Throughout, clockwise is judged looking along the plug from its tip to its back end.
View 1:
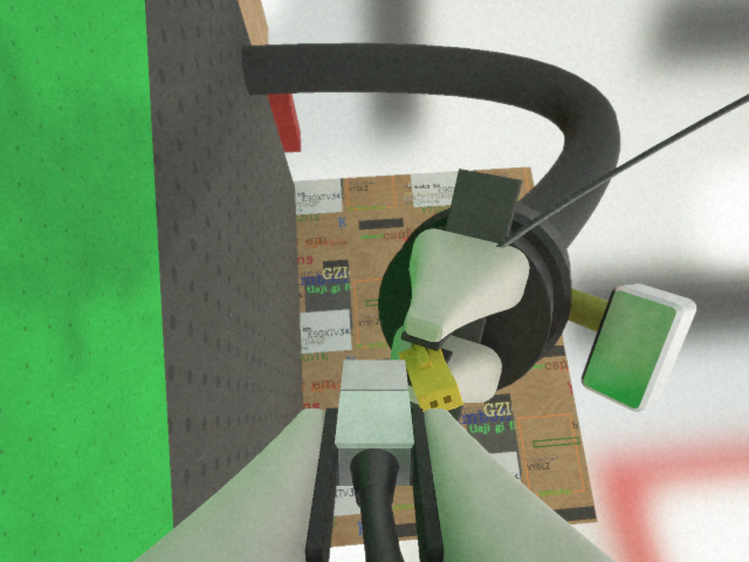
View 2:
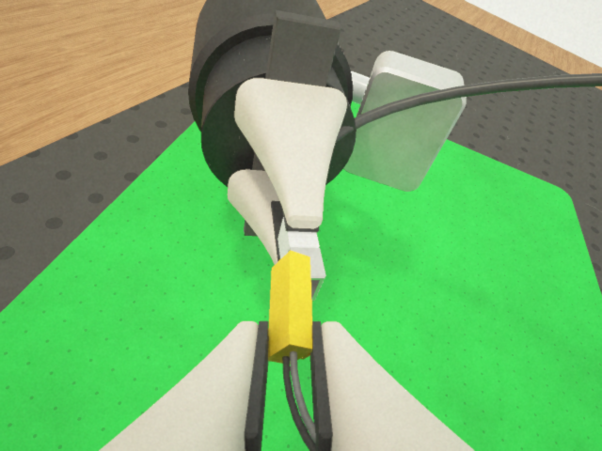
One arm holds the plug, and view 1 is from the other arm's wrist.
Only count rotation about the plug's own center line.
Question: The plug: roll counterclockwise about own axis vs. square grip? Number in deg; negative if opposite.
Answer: 29.5

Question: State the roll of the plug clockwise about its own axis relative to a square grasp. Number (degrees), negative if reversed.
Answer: -29.5

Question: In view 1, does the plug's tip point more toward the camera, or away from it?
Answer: Toward
